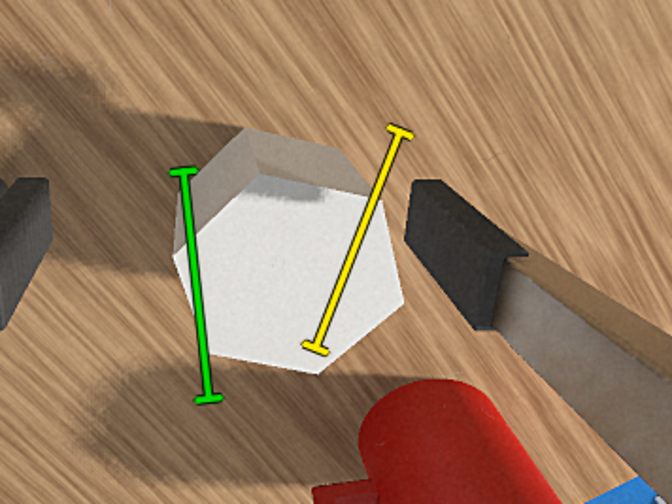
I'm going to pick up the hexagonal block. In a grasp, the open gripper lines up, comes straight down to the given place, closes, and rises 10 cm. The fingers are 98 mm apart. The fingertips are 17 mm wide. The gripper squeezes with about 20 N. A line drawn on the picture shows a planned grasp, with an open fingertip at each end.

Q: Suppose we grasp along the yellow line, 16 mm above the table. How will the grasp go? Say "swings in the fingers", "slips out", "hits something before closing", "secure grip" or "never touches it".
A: slips out
